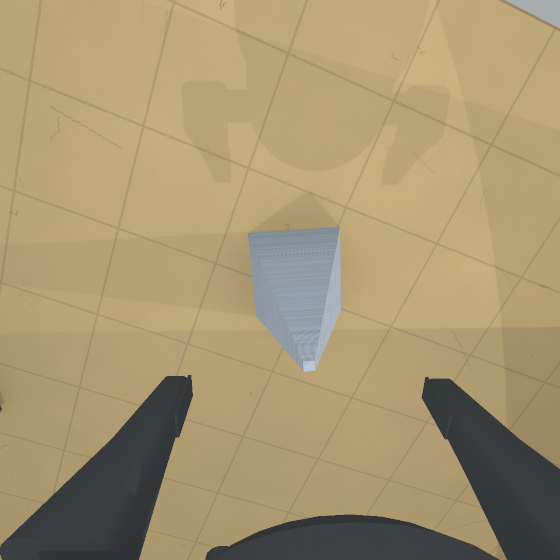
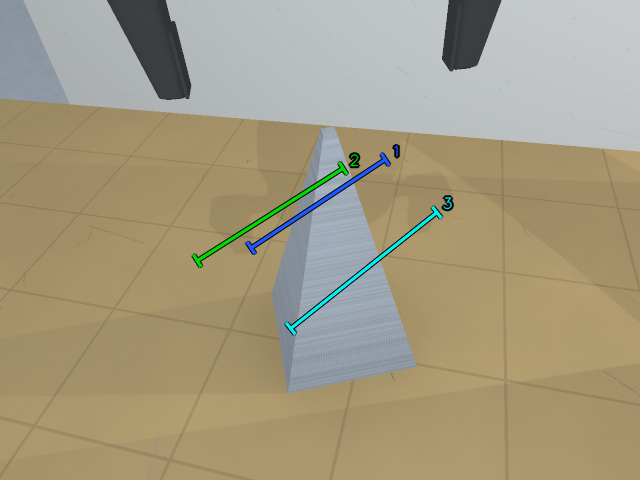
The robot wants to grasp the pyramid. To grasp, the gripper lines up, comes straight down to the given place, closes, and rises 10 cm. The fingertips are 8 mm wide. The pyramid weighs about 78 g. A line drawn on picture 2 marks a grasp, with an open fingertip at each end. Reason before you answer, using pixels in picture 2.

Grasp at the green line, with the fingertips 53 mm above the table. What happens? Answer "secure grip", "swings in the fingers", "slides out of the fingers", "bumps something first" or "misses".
Open fingertips: (197, 260) and (343, 168)
Way in: clear.
Between the pads: nothing. They close 4 mm to the side of it.
Answer: misses
